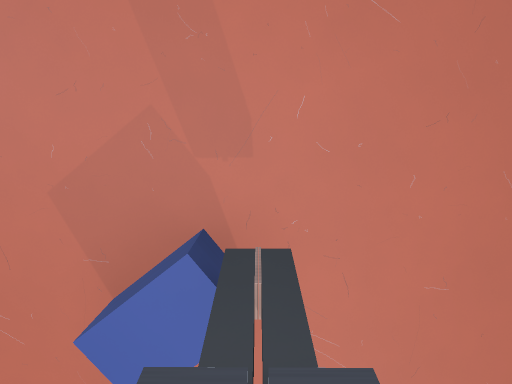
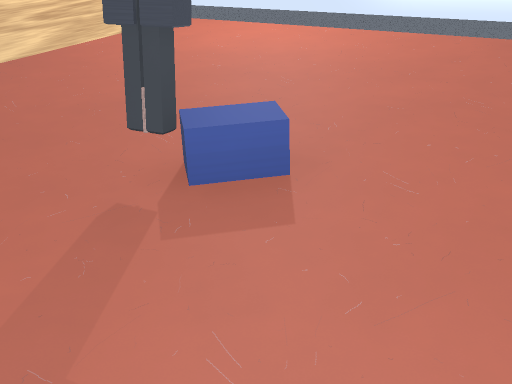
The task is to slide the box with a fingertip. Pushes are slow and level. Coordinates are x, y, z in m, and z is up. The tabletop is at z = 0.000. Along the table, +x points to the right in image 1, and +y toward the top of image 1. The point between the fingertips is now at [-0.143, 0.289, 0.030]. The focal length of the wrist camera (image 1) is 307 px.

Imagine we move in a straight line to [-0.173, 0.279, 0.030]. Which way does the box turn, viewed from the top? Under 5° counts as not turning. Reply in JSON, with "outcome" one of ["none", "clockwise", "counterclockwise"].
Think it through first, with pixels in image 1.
The push goes from [258, 262] to [187, 284].
In image 1, it goes mostly left.
The center of mass is at [172, 310]. Projected to the push's height, it's at [165, 325].
The push's line passes above the center of mass.
Pushing left, above the center of mass, turns it counterclockwise.
Answer: {"outcome": "counterclockwise"}

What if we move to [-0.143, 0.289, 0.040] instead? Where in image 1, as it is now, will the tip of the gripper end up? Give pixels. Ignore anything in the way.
[258, 272]

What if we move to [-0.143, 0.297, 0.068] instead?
[258, 287]

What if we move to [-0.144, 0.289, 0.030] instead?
[255, 262]

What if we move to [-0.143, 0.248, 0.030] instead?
[258, 350]

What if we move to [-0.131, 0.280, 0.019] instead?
[284, 272]
